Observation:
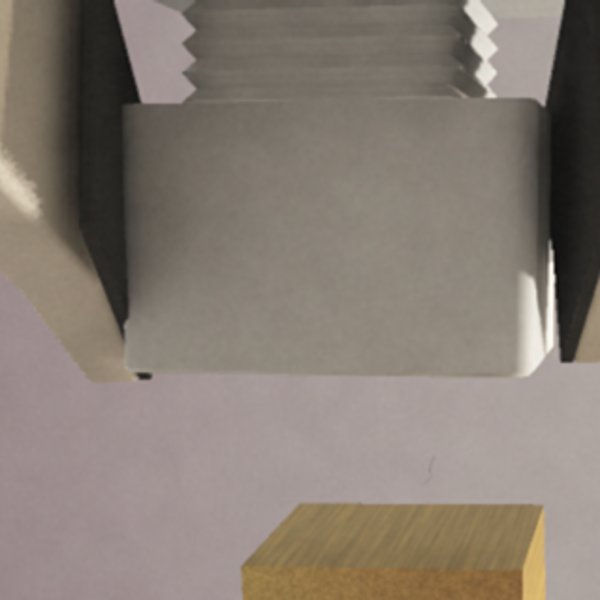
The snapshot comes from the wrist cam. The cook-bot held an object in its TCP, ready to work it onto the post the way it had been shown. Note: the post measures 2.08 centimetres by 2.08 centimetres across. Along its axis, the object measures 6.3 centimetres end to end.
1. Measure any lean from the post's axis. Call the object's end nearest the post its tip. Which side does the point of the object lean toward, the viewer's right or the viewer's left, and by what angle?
The viewer's left, 2°

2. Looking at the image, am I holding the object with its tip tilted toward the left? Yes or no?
Yes

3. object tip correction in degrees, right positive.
2

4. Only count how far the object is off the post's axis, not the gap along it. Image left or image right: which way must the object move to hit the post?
Image right

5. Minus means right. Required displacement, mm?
-3.3 mm

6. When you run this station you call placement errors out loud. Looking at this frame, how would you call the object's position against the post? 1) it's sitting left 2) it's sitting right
1

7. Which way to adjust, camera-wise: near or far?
Near.

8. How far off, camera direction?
12.9 mm too far from the camera.

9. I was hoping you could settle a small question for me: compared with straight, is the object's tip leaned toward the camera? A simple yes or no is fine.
Yes

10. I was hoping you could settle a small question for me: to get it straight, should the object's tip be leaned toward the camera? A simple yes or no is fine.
No

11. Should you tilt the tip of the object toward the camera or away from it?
away
